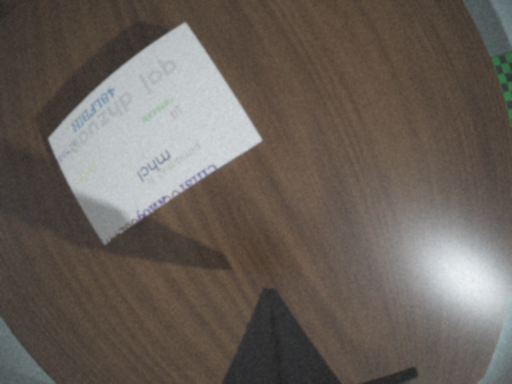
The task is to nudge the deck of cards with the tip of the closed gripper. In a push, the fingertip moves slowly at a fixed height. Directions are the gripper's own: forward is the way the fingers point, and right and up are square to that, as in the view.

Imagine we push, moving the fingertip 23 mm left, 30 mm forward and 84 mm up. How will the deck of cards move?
It slides, and turns counterclockwise by about 20° (seen from above).

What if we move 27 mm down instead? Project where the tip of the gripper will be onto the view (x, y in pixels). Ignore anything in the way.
(266, 317)

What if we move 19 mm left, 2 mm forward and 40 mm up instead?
(227, 230)
